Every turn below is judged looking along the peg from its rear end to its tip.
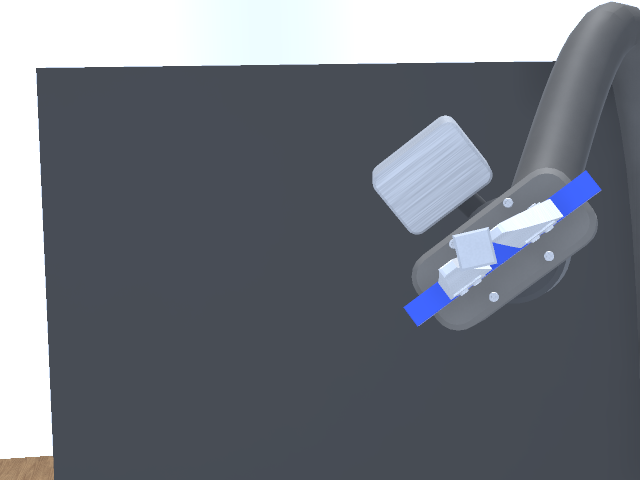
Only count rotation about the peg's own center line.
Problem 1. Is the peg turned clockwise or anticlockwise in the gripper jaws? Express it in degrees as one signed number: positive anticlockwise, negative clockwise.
24
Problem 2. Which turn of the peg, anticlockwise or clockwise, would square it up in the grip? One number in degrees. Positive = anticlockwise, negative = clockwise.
-24
